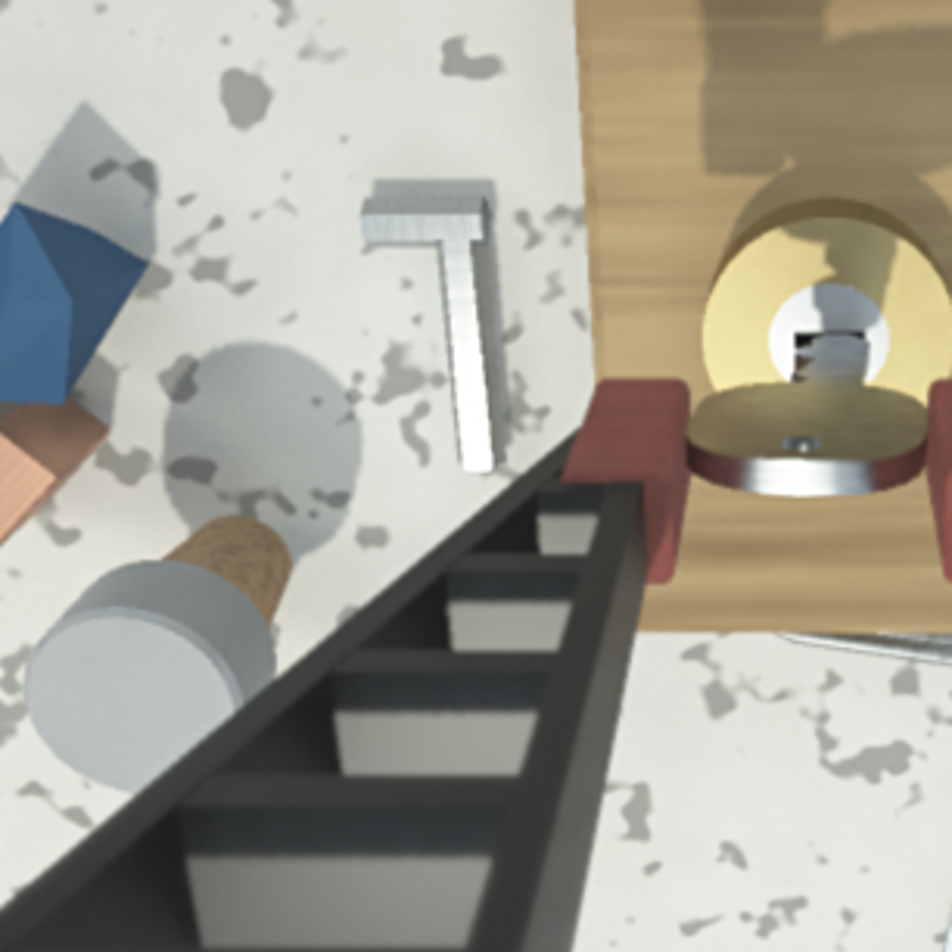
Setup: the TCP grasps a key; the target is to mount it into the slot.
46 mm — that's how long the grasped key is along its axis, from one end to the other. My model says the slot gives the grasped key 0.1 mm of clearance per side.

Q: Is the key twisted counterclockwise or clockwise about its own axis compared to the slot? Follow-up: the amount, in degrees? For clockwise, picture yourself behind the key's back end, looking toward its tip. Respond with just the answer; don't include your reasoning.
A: 0°

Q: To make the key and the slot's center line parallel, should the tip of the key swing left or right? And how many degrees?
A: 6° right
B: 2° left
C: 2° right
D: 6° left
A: D

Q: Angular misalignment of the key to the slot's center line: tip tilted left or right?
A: Right

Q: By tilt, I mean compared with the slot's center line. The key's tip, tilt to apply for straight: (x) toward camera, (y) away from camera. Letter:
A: x

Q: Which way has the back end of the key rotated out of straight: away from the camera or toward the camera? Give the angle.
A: Toward the camera, 3°

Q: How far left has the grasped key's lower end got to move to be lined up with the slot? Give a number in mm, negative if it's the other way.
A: 1

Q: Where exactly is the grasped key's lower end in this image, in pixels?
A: (836, 343)

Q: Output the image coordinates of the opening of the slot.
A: (829, 340)

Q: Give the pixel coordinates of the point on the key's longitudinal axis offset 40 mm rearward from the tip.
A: (802, 456)

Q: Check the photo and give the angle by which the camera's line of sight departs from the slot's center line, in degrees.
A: 19°

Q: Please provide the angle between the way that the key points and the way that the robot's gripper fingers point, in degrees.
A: 6°

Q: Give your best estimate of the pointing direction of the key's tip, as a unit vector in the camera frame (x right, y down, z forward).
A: [0.10, -0.32, 0.94]

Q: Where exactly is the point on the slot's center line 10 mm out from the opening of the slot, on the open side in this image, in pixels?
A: (830, 367)

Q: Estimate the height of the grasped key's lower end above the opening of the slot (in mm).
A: 2 mm

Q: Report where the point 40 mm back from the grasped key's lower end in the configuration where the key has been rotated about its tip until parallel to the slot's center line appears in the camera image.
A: (843, 474)

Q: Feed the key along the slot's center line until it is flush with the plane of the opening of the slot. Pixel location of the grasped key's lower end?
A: (836, 338)

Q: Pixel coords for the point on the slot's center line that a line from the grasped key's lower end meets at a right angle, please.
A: (829, 345)

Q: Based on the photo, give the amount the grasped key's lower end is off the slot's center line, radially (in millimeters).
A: 1 mm
